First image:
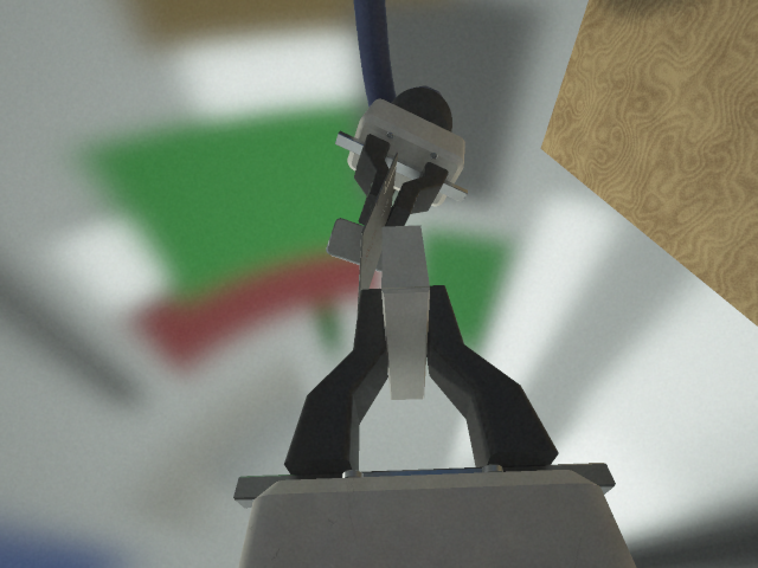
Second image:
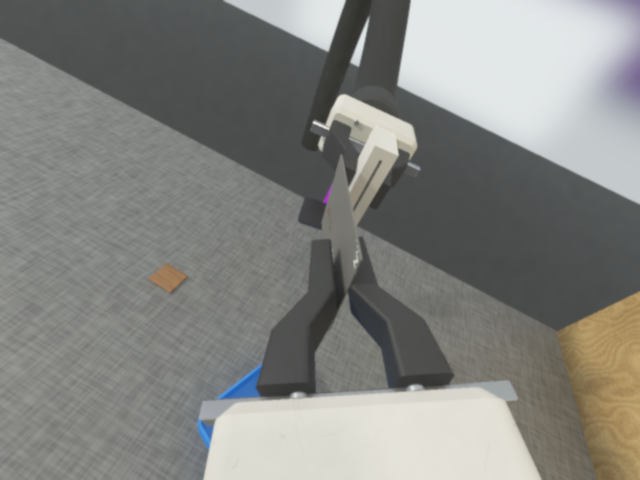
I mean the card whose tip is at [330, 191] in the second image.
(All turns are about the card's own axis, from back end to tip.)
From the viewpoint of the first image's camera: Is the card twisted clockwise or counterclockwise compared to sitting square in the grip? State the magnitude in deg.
16.1 degrees counterclockwise
